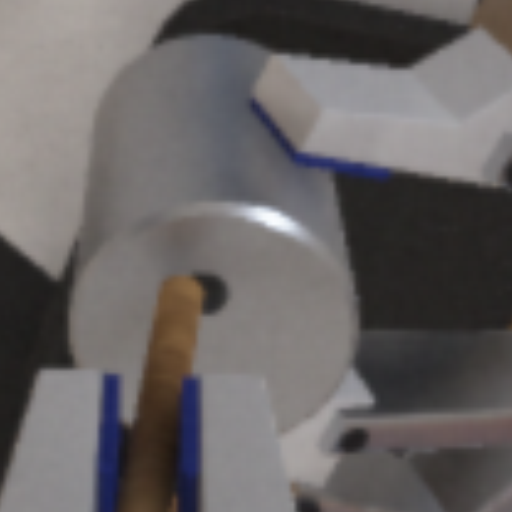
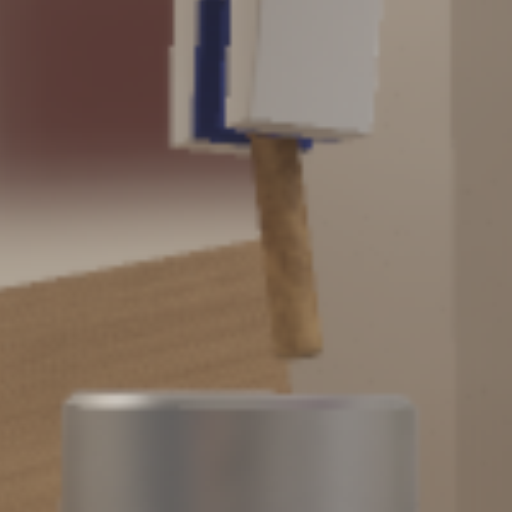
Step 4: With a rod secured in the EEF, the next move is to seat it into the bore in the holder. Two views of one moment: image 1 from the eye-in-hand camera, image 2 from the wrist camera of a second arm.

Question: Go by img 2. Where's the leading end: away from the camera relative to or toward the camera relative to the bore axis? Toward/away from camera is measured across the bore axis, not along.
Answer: Away
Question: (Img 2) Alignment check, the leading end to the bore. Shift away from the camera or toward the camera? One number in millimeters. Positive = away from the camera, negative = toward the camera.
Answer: -3.5
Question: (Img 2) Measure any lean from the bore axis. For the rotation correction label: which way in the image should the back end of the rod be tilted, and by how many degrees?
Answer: Right, 6.8°
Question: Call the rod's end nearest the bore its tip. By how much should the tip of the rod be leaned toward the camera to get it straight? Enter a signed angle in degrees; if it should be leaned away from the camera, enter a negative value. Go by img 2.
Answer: -3.3°
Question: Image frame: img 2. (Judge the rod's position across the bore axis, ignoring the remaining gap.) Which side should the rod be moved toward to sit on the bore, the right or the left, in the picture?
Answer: left
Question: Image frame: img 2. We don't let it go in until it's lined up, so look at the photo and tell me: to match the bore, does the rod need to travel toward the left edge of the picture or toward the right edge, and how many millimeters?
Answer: Toward the left edge, 1.4 mm
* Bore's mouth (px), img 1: (203,293)
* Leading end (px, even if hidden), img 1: (181,289)
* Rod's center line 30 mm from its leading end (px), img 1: (149,474)
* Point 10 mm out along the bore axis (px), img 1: (204,342)
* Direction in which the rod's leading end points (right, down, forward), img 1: [0.11, -0.45, 0.89]
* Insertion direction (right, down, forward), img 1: [0.01, -0.37, 0.93]
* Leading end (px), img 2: (299,358)
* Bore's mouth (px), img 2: (285,394)
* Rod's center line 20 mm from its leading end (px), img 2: (277,169)
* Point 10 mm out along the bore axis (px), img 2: (285,295)
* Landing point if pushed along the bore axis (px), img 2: (298,394)
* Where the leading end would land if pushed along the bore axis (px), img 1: (181,272)
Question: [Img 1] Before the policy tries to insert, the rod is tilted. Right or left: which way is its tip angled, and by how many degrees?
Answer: Right, 6.0 degrees
